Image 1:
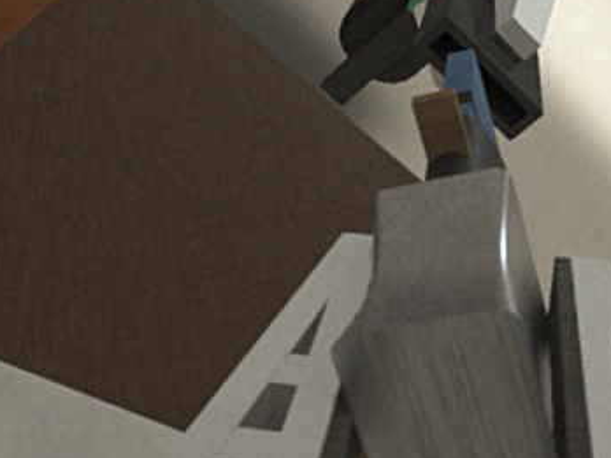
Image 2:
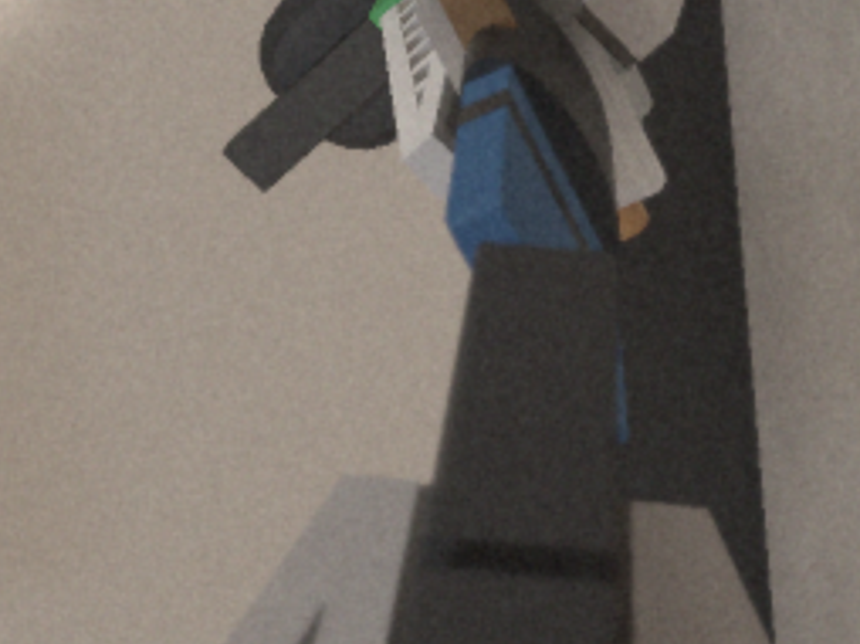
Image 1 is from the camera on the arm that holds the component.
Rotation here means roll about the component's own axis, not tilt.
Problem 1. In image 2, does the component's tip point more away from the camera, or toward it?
Toward
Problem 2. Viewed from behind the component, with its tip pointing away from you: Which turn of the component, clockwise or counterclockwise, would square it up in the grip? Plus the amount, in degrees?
18° clockwise
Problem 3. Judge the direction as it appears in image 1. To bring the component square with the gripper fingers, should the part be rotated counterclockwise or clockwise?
Clockwise
